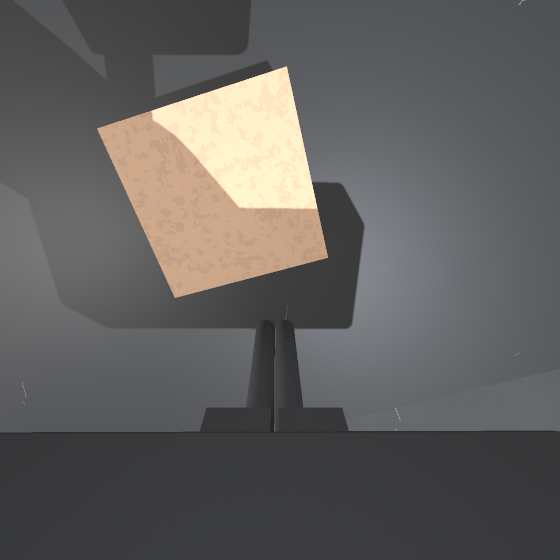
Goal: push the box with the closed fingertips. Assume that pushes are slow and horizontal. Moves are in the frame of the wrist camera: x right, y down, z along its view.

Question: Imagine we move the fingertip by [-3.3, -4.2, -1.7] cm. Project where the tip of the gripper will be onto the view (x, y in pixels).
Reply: [200, 241]

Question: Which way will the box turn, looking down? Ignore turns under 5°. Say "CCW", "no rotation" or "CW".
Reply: CW

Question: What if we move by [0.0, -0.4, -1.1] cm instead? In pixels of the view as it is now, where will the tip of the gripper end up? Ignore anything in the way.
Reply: [274, 324]
